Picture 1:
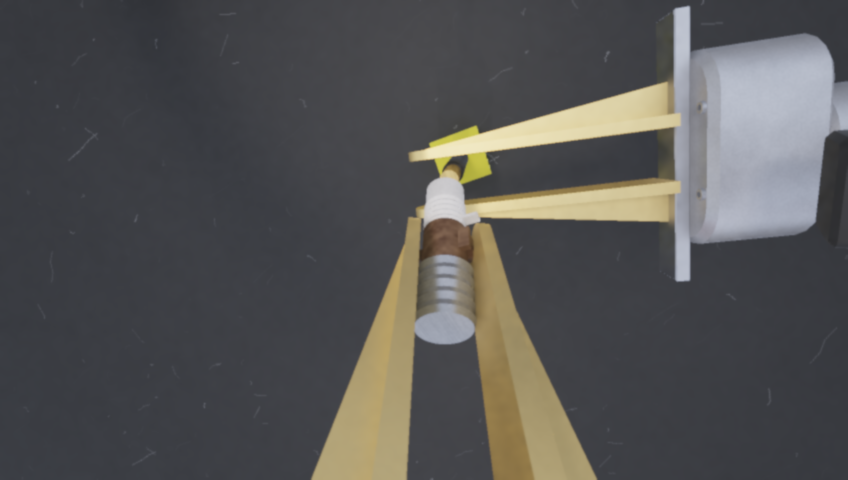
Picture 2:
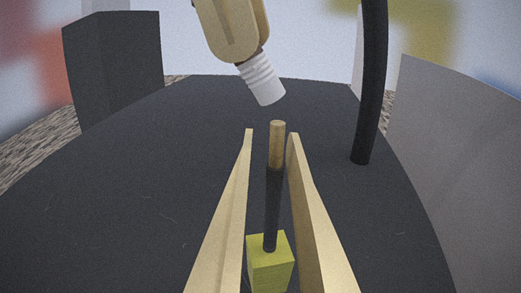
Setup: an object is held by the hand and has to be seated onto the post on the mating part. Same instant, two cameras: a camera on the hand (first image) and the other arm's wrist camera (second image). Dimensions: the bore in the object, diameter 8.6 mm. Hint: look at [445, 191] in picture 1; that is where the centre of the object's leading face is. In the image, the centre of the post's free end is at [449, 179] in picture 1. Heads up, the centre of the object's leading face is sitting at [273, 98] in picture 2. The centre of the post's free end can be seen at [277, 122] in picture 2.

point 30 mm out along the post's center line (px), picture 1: [442, 191]
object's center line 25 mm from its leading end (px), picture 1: [444, 237]
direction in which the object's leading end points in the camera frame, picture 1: [0.04, -0.72, 0.69]
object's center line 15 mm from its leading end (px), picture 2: [257, 72]
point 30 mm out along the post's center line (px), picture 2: [280, 64]
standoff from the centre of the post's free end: 12.9 mm
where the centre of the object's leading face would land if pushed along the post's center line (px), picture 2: [272, 122]
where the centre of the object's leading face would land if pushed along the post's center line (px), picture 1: [447, 186]

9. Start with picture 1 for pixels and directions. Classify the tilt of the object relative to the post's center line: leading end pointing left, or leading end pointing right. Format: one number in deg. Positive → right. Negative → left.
-4

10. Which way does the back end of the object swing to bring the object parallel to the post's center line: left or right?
left

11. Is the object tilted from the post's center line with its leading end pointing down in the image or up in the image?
up

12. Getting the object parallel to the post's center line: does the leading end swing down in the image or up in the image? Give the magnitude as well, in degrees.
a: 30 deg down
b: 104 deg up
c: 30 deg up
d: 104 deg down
a

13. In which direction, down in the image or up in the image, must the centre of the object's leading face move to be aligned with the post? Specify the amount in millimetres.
3.0 mm up

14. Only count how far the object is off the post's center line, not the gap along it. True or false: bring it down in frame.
False

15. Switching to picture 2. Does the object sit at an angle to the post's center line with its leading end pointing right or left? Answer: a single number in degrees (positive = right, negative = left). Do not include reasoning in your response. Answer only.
30
